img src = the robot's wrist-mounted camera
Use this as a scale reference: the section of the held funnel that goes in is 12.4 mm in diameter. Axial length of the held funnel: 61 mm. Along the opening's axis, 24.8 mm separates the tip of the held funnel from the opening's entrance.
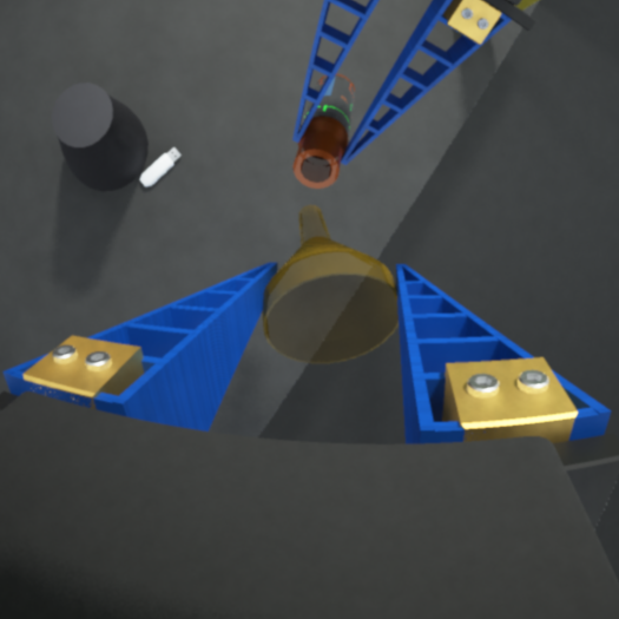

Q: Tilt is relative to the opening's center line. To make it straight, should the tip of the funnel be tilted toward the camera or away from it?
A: The tip should be tilted 4.4° toward the camera.
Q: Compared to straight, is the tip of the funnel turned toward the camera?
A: No
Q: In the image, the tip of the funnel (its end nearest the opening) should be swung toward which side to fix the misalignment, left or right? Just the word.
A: right
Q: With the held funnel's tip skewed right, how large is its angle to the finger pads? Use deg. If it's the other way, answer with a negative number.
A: -14.8
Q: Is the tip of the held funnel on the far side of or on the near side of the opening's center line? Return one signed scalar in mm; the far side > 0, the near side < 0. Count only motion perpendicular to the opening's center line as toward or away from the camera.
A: 6.8
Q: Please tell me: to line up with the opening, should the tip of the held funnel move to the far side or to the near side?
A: Near side
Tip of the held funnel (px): (310, 214)
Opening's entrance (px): (316, 169)
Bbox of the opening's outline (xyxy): [300, 155, 331, 182]
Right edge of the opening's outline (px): (331, 172)
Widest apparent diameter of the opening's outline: 32 px
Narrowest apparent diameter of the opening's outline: 26 px
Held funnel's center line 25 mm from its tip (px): (318, 252)
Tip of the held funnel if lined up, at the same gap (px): (308, 201)
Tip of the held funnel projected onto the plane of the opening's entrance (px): (317, 182)
